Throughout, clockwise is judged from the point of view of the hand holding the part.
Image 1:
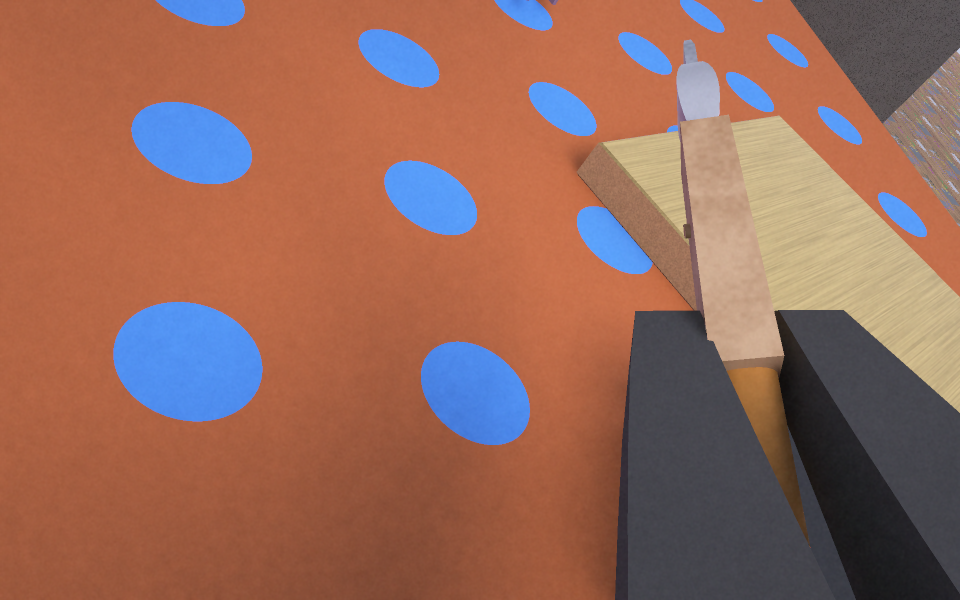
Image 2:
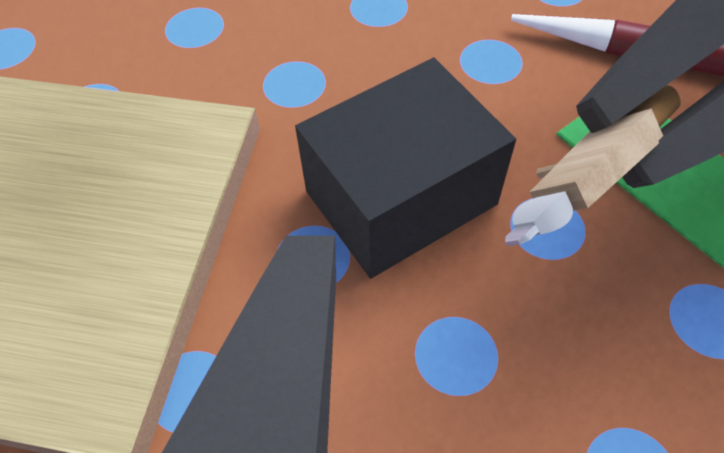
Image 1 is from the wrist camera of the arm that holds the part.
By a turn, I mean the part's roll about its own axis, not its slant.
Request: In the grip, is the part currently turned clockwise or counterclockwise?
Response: Counterclockwise
